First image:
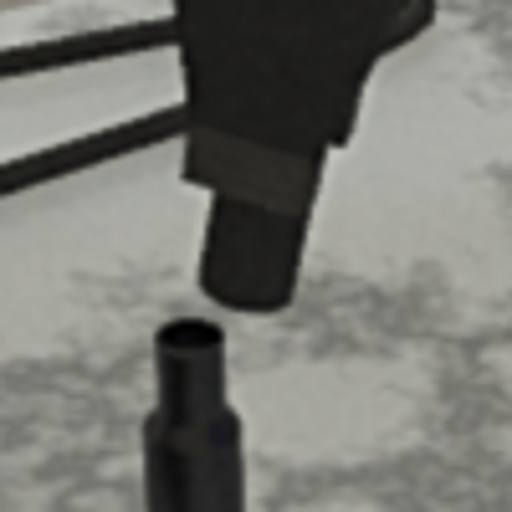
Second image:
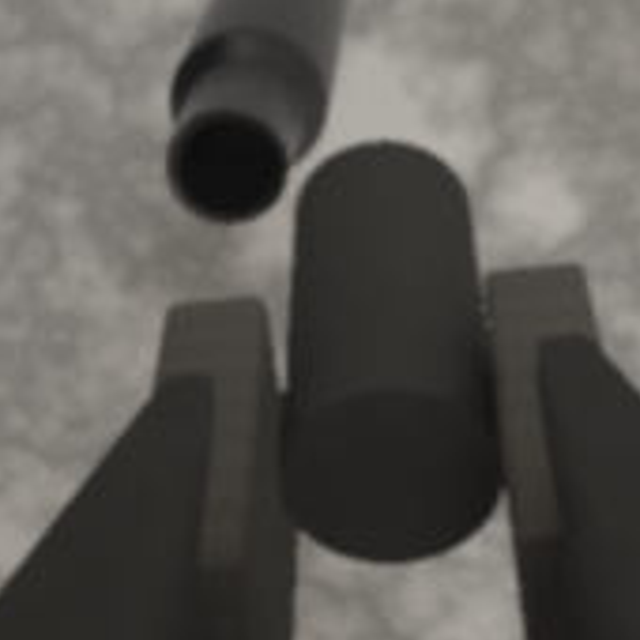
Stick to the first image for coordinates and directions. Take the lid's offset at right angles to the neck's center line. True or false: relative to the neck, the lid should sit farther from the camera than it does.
False
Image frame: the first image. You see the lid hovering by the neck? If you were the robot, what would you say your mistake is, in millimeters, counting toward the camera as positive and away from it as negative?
-11.2 mm
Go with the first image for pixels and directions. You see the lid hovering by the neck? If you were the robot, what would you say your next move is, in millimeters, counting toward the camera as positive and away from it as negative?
+11.2 mm
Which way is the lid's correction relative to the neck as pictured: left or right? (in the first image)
Left
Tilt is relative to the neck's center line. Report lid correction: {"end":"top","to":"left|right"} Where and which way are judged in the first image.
{"end":"top","to":"left"}
